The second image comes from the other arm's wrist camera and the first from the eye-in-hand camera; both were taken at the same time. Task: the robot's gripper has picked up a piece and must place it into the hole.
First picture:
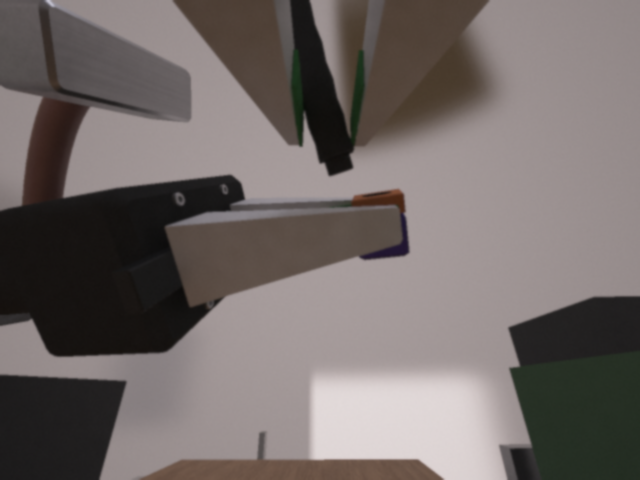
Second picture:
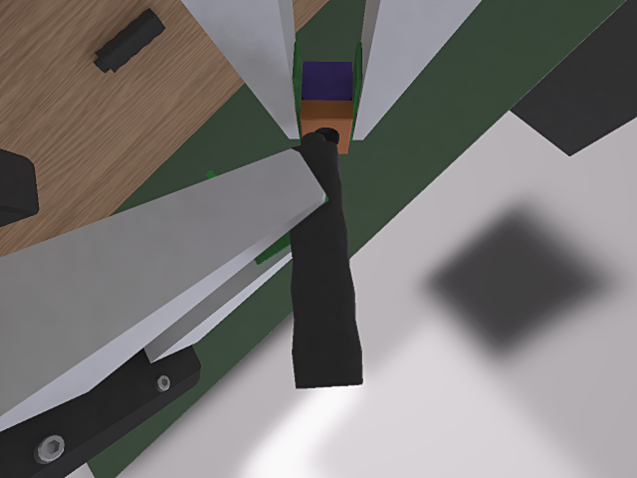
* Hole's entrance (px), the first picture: (376, 194)
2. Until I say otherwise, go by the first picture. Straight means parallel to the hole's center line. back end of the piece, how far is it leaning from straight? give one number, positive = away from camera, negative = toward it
+6°
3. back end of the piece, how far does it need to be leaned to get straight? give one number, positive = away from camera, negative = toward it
-6°
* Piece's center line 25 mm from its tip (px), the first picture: (320, 105)
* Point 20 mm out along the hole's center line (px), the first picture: (370, 139)
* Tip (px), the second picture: (313, 144)
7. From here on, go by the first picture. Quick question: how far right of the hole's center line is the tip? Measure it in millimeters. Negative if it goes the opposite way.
-12.0
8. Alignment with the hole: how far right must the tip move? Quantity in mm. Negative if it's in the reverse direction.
12.0
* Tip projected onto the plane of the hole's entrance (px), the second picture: (315, 113)
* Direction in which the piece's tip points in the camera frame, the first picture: [0.31, 0.94, 0.12]
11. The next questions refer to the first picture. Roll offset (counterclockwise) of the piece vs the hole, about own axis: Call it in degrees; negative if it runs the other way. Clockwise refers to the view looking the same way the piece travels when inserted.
9
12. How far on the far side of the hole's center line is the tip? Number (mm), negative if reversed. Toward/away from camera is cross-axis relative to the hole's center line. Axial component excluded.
-2.8
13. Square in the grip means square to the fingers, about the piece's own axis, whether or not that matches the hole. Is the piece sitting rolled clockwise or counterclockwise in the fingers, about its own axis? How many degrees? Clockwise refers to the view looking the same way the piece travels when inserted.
2 degrees clockwise
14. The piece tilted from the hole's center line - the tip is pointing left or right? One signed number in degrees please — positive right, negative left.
9
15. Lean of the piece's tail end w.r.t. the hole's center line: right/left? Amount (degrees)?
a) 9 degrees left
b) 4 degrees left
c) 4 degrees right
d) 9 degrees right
a
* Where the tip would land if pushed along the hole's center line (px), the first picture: (345, 200)
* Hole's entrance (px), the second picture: (326, 138)
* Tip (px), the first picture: (341, 172)
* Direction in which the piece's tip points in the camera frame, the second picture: [-0.06, -0.90, 0.42]
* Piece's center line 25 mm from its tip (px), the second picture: (319, 221)
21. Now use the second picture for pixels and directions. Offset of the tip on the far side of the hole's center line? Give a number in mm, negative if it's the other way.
-11.7
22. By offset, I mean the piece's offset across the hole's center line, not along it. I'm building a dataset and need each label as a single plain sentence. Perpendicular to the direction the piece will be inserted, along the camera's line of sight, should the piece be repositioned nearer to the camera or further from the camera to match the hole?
It should be repositioned further from the camera.
